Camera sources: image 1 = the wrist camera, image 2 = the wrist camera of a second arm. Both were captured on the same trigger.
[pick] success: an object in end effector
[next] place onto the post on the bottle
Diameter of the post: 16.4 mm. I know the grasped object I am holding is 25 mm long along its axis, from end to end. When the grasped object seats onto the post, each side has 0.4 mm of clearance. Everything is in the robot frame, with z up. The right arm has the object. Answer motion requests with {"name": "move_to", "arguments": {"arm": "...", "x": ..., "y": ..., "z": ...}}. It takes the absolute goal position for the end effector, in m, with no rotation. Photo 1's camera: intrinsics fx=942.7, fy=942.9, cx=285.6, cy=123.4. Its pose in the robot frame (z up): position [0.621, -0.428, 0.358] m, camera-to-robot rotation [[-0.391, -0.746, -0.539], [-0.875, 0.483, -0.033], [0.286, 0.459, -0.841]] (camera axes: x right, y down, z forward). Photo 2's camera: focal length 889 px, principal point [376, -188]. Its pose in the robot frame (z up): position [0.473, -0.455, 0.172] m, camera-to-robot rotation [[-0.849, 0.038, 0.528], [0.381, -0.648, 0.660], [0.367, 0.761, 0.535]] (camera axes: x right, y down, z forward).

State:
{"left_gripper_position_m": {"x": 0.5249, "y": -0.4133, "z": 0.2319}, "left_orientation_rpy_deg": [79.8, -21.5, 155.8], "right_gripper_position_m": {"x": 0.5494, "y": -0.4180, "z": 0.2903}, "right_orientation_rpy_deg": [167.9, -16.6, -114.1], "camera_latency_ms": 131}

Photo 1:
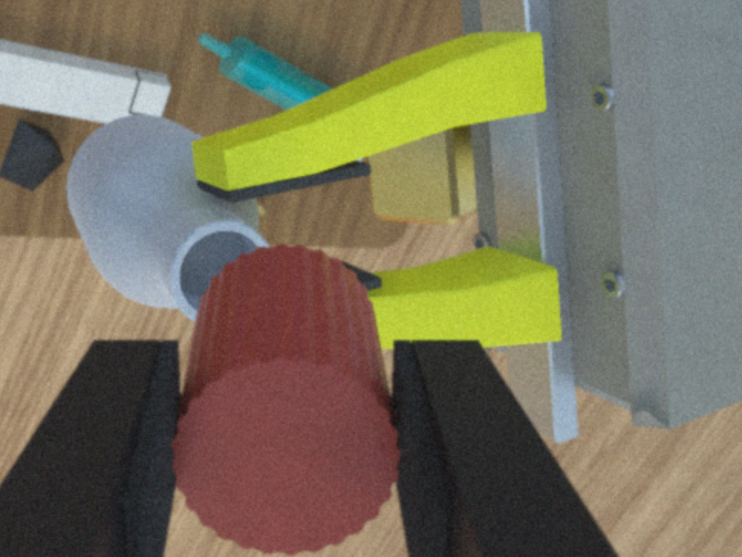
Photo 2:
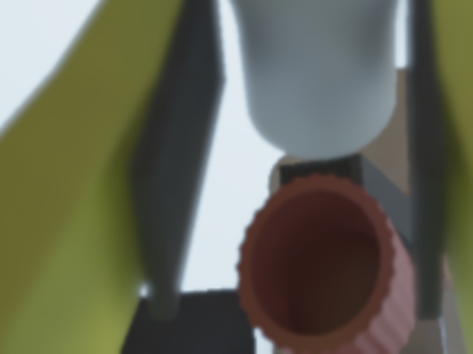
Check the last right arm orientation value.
[167.9, -16.6, -114.1]
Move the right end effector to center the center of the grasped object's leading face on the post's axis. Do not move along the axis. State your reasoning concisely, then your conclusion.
Now at {"x": 0.5494, "y": -0.4180, "z": 0.2903}
Move by {"x": -0.0015, "y": 0.0008, "z": 0.0007}
x: 0.5494 - 0.0015 = 0.5479
y: -0.4180 + 0.0008 = -0.4172
z: 0.2903 + 0.0007 = 0.2910
So: {"name": "move_to", "arguments": {"arm": "right", "x": 0.5479, "y": -0.4172, "z": 0.2910}}
